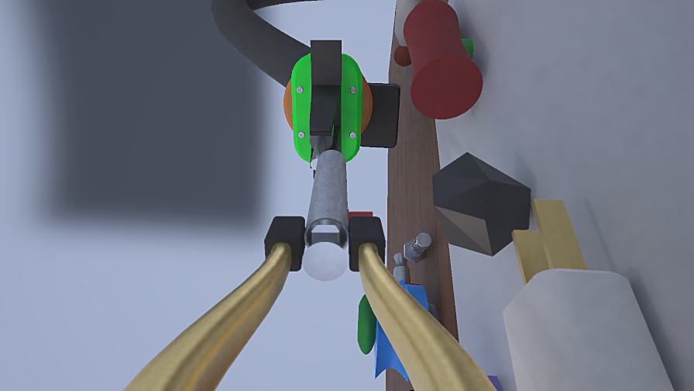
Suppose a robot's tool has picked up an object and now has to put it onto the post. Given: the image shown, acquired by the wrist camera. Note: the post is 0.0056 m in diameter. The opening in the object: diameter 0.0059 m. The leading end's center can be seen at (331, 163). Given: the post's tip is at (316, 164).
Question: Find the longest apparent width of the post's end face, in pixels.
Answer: 12 px
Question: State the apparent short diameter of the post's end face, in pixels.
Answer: 12 px
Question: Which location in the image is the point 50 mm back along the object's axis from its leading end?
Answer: (328, 210)
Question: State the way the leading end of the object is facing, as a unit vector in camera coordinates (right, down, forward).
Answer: [0.00, -0.37, 0.93]
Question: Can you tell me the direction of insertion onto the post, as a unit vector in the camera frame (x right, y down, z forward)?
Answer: [0.00, -0.37, 0.93]
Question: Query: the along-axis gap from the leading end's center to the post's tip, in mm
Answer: 0.7 mm
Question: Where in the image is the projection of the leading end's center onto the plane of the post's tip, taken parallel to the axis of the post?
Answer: (331, 163)
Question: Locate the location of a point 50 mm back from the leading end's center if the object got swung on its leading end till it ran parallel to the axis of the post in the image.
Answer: (328, 210)
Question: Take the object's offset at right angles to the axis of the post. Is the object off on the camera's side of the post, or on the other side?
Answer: the camera's side
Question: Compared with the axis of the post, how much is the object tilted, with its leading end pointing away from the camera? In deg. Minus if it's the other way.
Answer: 0
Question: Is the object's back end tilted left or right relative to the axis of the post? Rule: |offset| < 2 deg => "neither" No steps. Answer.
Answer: neither
